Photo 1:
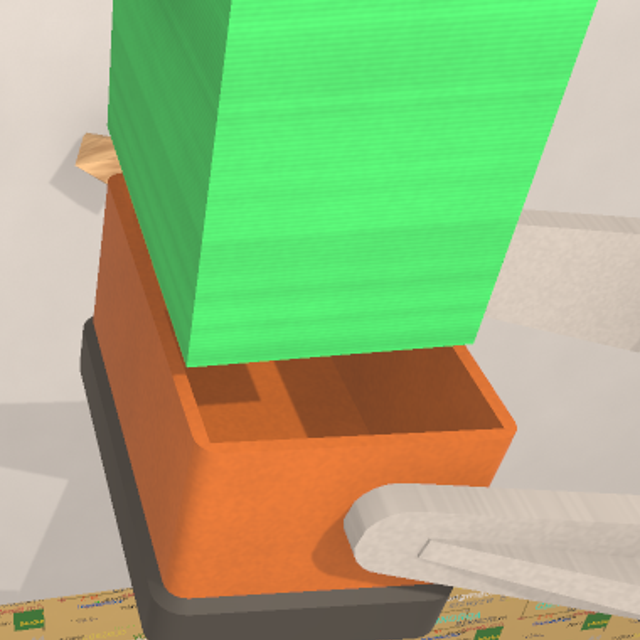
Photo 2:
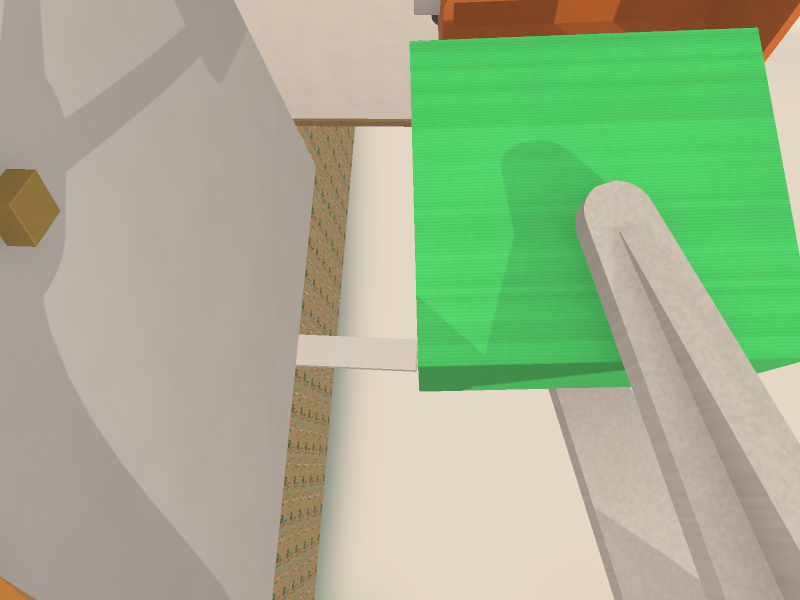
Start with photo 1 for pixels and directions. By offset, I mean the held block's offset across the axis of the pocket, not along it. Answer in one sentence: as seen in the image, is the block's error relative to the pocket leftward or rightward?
Its error is leftward.

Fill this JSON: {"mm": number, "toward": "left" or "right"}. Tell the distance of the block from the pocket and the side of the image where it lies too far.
{"mm": 4.5, "toward": "left"}

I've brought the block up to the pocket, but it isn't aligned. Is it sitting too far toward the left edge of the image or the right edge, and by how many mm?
The left edge, 4.5 mm

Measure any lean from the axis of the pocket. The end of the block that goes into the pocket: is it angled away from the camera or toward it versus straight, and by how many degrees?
Away from the camera, 2°

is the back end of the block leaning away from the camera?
no

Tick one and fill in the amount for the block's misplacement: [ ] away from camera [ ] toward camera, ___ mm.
Away from camera, 7.1 mm

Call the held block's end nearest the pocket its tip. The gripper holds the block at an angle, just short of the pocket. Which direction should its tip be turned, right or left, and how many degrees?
Left, 3 degrees

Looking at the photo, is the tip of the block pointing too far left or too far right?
It's pointing too far right.

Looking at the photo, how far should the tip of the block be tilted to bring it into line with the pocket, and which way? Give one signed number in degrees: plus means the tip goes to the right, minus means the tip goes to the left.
-3°

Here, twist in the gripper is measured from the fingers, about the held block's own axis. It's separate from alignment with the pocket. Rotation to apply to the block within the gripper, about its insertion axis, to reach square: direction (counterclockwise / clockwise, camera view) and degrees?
clockwise, 4°
